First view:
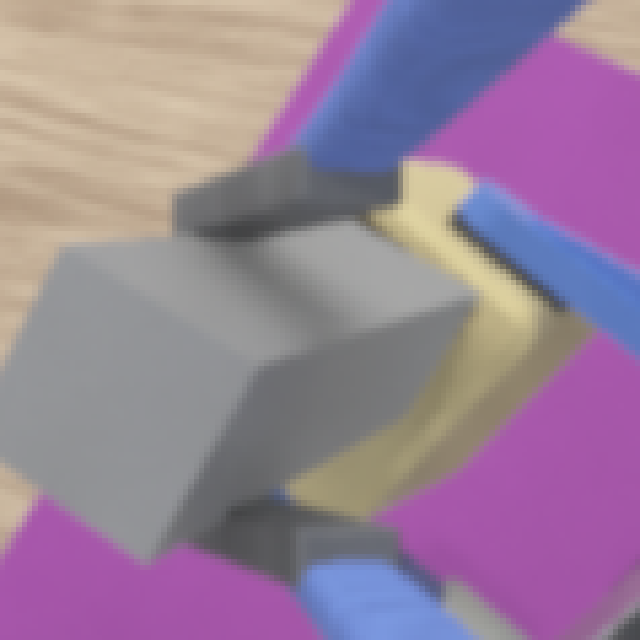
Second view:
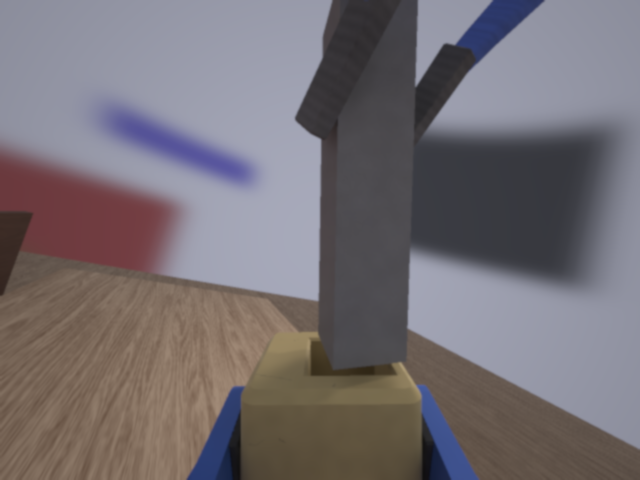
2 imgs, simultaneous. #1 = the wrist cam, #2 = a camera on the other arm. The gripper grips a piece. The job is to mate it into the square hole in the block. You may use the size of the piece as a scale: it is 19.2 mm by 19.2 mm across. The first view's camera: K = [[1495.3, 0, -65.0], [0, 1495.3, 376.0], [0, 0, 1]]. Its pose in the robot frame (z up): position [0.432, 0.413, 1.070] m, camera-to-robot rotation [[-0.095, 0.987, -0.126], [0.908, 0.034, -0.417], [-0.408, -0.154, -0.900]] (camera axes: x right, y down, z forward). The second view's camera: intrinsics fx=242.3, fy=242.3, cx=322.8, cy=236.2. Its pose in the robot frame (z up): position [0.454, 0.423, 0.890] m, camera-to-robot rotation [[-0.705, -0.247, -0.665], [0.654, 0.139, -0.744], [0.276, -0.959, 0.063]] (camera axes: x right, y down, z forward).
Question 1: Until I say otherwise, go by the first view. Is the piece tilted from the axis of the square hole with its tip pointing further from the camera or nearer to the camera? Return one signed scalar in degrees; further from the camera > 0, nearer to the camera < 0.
3
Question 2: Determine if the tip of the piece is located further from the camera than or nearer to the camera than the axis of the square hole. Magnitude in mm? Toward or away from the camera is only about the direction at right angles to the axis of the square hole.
Nearer, 4.4 mm
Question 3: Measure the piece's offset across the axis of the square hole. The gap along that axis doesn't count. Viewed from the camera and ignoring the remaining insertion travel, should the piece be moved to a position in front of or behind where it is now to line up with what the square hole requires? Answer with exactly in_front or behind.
behind
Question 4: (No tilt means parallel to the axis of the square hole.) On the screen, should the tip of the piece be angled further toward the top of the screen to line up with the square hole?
No
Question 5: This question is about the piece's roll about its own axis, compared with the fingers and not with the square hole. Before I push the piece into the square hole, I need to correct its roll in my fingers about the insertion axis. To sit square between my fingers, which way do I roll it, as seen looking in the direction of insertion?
Counterclockwise
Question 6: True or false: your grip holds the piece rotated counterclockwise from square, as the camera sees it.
False
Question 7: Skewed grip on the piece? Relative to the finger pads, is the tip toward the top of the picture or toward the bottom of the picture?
Up
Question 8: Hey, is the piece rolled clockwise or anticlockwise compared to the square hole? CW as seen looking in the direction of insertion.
Anticlockwise
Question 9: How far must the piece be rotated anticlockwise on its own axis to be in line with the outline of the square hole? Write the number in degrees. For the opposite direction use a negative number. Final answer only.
-12
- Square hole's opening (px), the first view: (355, 318)
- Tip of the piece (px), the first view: (379, 318)
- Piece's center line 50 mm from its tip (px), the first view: (261, 355)
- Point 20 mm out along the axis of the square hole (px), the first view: (304, 326)
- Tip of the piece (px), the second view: (357, 346)
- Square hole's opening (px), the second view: (345, 353)
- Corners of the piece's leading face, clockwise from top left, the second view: (318, 334), (375, 329), (406, 361), (333, 369)
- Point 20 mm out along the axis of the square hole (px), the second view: (345, 286)
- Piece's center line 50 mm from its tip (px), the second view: (361, 168)
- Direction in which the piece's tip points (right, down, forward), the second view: [-0.02, 1.00, 0.04]
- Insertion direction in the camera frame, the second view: [0.00, 1.00, -0.01]
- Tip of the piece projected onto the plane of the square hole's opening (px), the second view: (357, 358)
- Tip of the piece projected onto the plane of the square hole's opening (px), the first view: (387, 317)
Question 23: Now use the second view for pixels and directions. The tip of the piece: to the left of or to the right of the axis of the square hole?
Right
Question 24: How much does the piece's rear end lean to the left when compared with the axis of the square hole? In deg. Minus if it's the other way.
-1
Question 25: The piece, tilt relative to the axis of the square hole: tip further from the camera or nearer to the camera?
Further
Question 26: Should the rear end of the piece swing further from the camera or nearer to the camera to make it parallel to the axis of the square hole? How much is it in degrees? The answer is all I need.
Further, 3°
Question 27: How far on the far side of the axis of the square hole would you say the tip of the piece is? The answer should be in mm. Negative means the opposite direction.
-2.8
